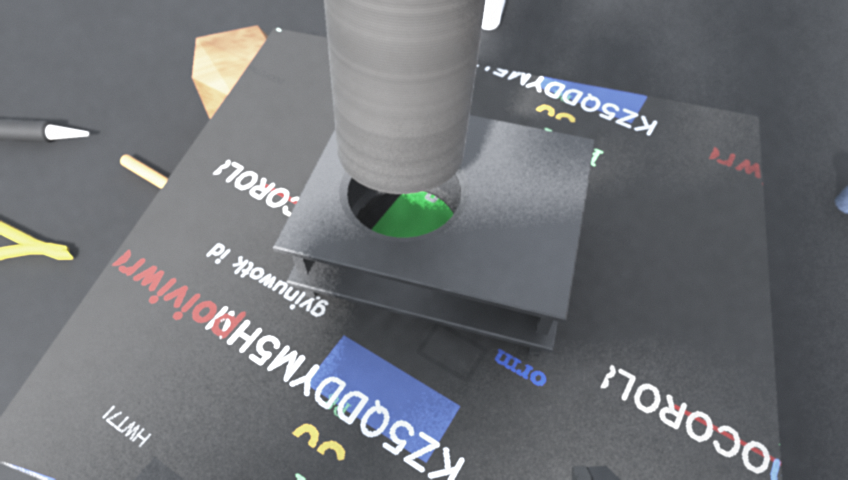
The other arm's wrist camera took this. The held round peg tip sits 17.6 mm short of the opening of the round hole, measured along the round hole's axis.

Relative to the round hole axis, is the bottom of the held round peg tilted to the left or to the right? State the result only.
Left

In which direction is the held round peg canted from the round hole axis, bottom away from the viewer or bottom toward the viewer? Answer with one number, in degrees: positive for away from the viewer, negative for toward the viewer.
-4

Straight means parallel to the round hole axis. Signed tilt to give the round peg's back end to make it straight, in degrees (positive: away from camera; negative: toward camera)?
-4°

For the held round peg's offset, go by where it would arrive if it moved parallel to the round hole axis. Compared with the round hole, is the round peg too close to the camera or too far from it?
Too close

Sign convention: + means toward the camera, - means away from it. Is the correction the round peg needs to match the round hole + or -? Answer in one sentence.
The correction is -.

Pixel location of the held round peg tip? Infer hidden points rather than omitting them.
(400,147)

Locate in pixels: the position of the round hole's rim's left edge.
(346,190)

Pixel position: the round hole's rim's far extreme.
(402,146)

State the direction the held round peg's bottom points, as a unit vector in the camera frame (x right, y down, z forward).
[-0.05, 0.62, 0.78]

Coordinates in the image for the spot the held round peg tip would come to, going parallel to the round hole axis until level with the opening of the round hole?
(403,194)

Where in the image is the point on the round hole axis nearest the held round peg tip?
(402,141)
